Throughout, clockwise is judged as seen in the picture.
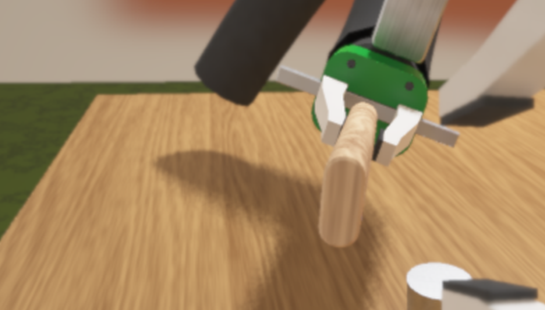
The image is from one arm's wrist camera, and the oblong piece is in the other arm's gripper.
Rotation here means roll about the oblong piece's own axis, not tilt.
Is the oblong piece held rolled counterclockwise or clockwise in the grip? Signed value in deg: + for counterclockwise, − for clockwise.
14

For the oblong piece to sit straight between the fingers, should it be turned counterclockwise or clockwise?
Clockwise
